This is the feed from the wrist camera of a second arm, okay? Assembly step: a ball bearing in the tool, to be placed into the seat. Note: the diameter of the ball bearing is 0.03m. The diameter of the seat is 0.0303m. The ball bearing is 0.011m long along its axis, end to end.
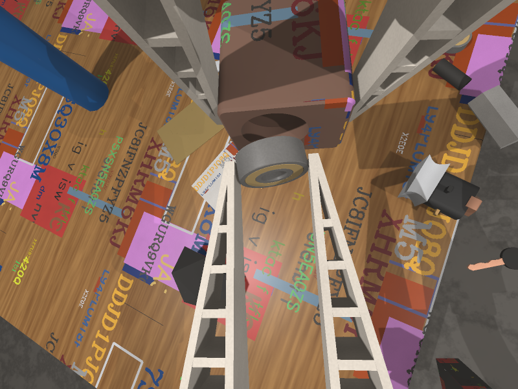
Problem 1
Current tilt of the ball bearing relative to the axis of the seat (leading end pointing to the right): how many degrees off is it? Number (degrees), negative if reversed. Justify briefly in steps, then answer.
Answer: Leading end at (269, 153)
10 mm back along its center line: (274, 174)
If it were straight, that would be at (269, 175)
The difference has a component of 4.3 px to the right
At about 2.35 px/mm, that's 4.3 / 2.35 = 1.8 mm
Its rear end leans asin(1.8 / 10) = 10° that way, so its leading end points to the left
So: -10
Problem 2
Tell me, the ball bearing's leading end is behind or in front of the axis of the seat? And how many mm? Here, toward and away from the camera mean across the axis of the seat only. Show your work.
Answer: Leading end at (269, 153), seat at (274, 131)
Gap along the axis ≈ 11.1 mm
Pushed straight in, it lands at (269, 130)
Its miss has a component of 1.6 px toward the viewer
Scale that way ≈ 1.08 px/mm
Offset = 1.6 / 1.08 = 1.5 mm
So: In front, 1.5 mm
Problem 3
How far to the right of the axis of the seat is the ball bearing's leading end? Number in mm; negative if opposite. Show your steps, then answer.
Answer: Leading end at (269, 153), seat at (274, 131)
Gap along the axis ≈ 11.1 mm
Pushed straight in, it lands at (269, 130)
Its miss has a component of 5.6 px to the left
Scale that way ≈ 2.23 px/mm
Offset = 5.6 / 2.23 = 2.5 mm
So: -2.5
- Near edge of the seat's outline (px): (274, 113)
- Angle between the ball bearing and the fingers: 9 degrees
